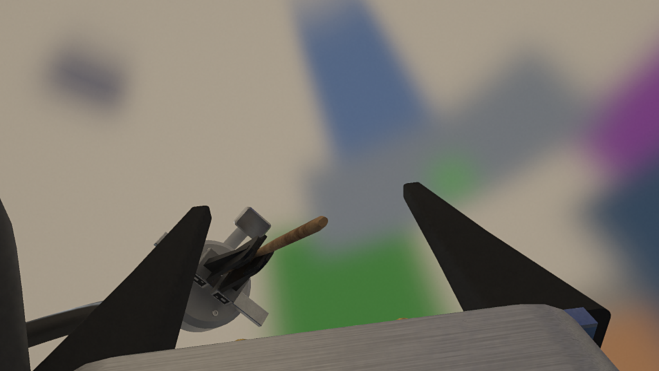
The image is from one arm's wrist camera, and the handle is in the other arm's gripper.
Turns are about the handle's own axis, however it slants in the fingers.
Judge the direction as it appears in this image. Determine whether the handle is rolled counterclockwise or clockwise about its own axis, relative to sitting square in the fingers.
Clockwise

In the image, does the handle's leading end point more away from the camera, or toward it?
Toward

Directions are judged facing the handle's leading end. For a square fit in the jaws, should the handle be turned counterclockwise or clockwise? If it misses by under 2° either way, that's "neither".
Counterclockwise

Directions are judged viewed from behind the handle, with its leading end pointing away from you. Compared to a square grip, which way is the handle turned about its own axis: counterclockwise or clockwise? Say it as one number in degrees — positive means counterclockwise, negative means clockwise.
16

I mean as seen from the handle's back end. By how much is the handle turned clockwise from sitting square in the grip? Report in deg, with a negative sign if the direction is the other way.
-16
